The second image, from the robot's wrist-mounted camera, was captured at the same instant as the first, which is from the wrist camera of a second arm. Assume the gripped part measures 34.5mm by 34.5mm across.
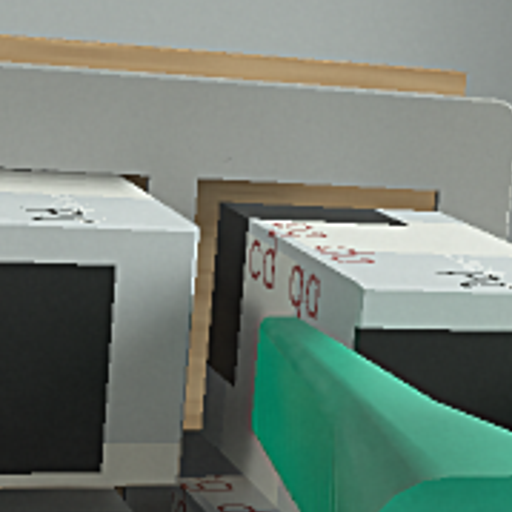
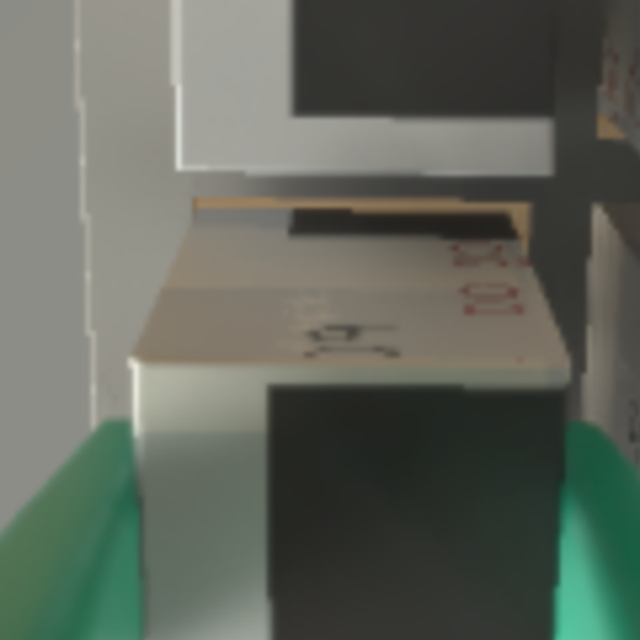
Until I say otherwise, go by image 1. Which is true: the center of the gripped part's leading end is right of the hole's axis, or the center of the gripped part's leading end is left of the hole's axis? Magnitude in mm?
0.8 mm right
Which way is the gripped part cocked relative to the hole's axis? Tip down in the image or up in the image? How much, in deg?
0°
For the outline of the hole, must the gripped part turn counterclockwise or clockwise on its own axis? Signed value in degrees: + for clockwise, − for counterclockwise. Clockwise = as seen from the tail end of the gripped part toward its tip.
0
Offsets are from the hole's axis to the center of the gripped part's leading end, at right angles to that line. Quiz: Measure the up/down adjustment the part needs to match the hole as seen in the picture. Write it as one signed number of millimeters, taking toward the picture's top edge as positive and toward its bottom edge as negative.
+1.3 mm
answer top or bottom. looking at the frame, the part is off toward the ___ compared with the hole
bottom
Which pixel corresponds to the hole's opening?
(310, 309)
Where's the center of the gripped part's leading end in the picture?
(320, 320)
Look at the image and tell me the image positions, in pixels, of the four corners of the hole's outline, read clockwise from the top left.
(198, 178), (439, 190), (414, 430), (178, 431)
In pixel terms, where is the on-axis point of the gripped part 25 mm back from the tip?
(378, 359)
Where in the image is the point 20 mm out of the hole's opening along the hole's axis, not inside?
(355, 339)
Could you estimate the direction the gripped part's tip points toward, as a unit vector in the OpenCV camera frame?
[-0.39, -0.23, 0.89]
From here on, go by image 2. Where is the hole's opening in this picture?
(361, 362)
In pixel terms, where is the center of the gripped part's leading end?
(352, 357)
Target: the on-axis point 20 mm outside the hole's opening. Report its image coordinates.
(361, 415)
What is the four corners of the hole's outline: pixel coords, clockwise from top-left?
(192, 197), (530, 202), (517, 515), (200, 513)
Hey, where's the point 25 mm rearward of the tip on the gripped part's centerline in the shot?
(352, 426)
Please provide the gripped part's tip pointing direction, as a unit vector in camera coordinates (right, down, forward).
[-0.04, -0.34, 0.94]
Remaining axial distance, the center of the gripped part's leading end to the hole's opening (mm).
2.1 mm
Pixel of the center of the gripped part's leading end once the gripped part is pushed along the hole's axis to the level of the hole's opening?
(352, 352)
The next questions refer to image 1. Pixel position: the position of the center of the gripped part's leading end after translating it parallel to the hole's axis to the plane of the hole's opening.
(316, 317)
